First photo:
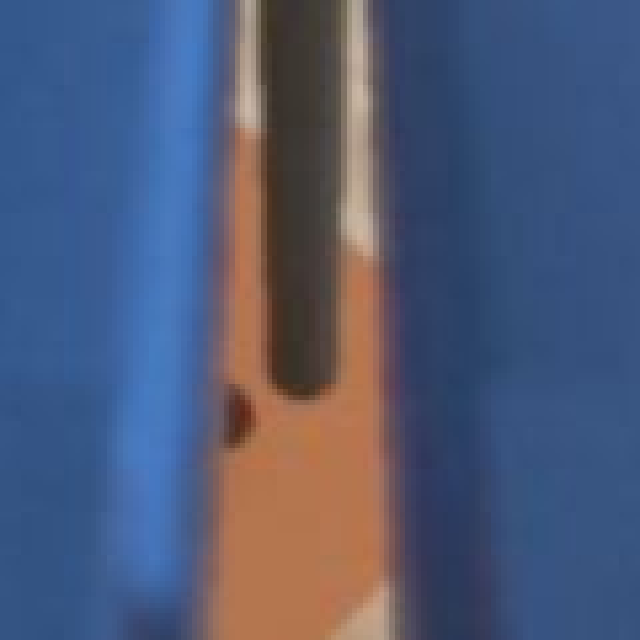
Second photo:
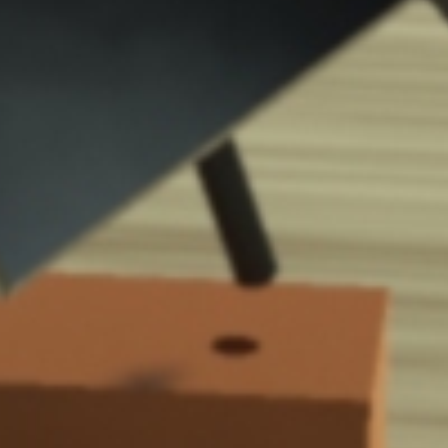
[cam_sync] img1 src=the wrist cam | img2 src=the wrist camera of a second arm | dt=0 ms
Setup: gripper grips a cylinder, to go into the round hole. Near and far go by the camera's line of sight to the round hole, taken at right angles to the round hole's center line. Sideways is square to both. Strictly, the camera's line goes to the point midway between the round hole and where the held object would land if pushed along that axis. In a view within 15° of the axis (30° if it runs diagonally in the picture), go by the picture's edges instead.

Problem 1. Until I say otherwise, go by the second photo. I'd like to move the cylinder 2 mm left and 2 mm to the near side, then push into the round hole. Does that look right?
Not yet. Tilt the cylinder's top 16° right and 15° to the far side, pivoting on its tip. Then make that move, and slide it straight in.
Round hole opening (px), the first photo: x=218, y=412
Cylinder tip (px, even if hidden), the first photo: x=302, y=371
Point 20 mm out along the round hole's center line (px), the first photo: x=354, y=239
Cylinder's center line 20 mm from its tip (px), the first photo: x=302, y=182
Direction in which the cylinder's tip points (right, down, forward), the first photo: [0.00, 0.65, 0.76]
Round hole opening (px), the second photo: x=234, y=345
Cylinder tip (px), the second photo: x=258, y=278
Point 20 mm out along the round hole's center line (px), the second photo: x=236, y=136
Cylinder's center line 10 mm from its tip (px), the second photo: x=227, y=191
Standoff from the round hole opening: 6 mm
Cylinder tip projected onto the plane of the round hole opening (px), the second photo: x=257, y=337
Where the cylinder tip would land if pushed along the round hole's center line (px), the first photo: x=265, y=417
